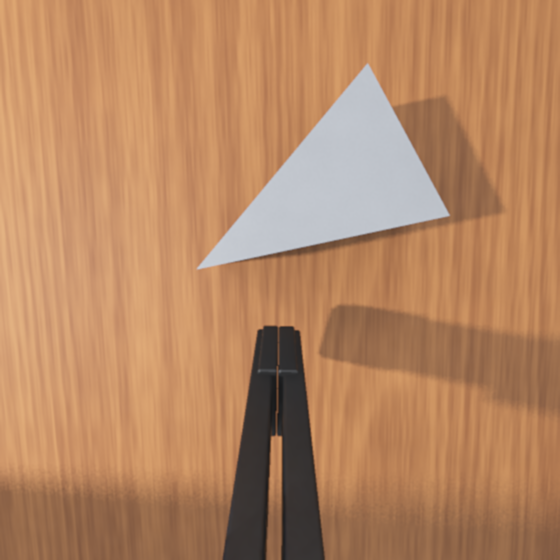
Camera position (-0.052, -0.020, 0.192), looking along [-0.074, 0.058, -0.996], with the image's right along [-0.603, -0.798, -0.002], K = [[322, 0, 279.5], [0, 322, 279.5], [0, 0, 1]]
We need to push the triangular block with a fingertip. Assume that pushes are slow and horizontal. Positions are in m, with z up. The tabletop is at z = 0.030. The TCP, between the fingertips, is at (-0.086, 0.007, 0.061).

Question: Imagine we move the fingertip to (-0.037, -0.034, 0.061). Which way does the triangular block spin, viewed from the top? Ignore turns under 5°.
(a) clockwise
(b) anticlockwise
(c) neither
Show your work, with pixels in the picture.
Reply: The push goes from (278, 354) to (287, 197).
In the picture, it goes mostly up.
The center of mass is at (327, 195). Projected to the push's height, it's at (330, 191).
The push's line passes left of the center of mass.
Pushing up, left of the center of mass, turns it clockwise.
Answer: a

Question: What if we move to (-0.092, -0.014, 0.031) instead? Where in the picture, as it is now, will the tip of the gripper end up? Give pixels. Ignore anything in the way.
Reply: (318, 319)

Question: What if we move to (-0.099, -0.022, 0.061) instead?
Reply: (353, 337)

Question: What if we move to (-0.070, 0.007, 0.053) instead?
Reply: (255, 319)
